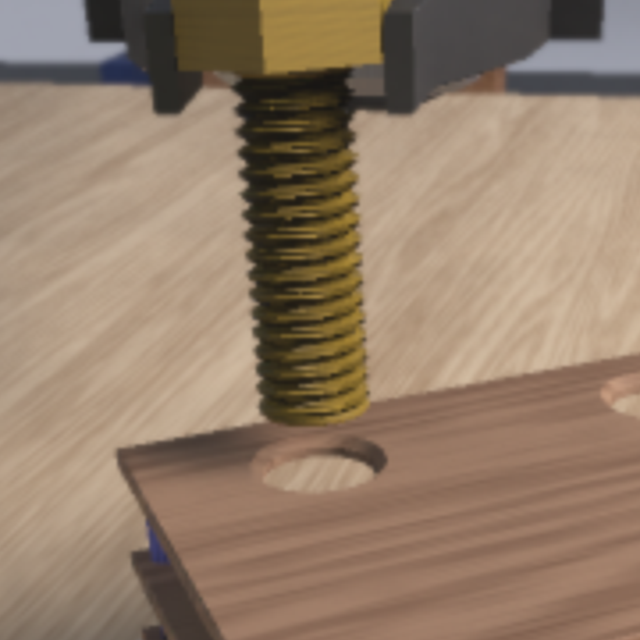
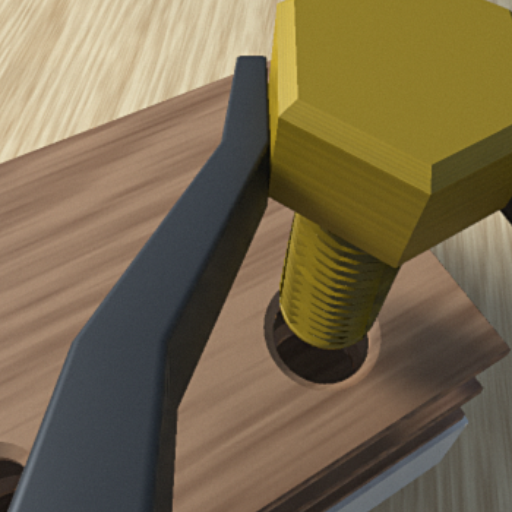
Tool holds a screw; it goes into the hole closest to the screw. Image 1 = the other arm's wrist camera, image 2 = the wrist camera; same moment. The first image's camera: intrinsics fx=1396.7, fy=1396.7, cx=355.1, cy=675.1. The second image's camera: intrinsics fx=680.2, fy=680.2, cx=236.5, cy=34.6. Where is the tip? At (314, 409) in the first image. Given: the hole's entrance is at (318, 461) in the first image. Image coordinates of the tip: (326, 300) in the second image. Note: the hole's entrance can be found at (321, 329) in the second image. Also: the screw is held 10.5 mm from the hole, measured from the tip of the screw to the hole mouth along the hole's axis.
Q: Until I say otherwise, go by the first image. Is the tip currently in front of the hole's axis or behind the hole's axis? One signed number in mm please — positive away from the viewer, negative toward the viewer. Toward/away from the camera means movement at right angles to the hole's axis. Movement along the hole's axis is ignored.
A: -1.2
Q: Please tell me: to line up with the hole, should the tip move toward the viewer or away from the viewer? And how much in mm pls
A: 1.2 mm away
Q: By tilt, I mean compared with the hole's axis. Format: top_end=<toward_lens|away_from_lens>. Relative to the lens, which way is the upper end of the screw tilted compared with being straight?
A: top_end=away_from_lens
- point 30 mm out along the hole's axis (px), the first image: (309, 297)
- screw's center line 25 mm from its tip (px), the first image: (304, 264)
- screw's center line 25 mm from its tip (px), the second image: (345, 244)
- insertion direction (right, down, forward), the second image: [-0.01, 0.73, 0.69]
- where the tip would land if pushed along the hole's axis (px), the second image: (321, 323)
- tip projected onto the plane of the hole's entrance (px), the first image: (317, 464)
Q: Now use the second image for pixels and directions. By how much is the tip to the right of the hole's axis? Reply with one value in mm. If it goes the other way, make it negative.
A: -0.4
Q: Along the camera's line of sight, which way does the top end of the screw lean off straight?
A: Toward the camera
